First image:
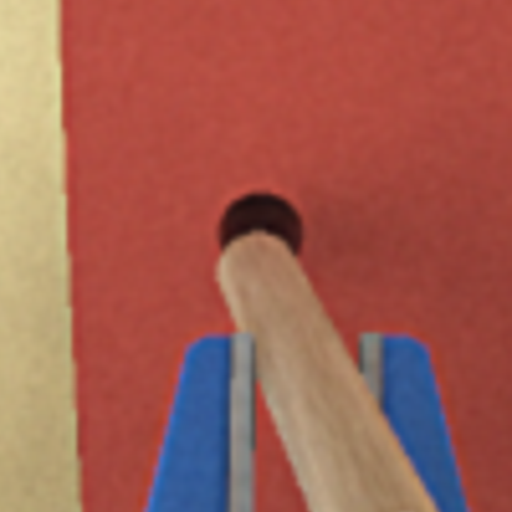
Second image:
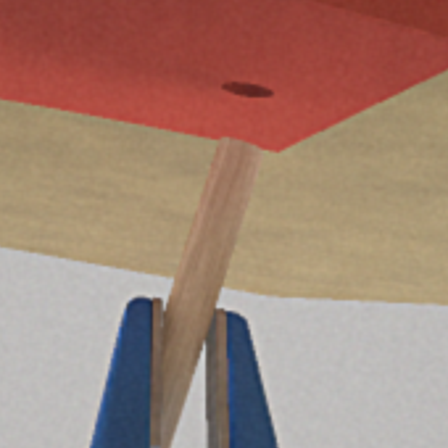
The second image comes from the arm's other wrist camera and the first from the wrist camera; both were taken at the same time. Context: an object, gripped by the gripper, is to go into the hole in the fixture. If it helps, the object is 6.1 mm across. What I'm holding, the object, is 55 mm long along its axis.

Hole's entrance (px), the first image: (260,233)
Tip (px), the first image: (257,271)
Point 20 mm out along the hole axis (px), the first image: (254,306)
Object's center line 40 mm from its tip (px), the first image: (348,460)
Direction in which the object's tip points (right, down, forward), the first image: [-0.15, -0.31, 0.94]
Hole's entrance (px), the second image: (247,90)
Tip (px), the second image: (241,146)
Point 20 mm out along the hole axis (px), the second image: (224,239)
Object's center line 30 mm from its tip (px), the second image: (170,369)
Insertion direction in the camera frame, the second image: [0.16, -0.99, 0.02]
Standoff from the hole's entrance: 7.8 mm
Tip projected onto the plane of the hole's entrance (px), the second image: (250,88)
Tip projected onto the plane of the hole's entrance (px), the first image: (259,245)

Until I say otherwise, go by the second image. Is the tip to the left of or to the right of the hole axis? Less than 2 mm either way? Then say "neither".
neither

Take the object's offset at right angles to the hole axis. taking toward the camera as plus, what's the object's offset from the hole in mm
+0.9 mm

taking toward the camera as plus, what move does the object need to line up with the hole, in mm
-0.9 mm

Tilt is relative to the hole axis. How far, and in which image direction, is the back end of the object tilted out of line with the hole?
9° to the left

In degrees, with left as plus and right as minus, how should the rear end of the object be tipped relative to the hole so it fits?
-9°

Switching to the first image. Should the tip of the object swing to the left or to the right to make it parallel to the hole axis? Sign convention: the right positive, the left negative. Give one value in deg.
9

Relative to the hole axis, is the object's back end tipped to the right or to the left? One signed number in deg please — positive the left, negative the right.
-9
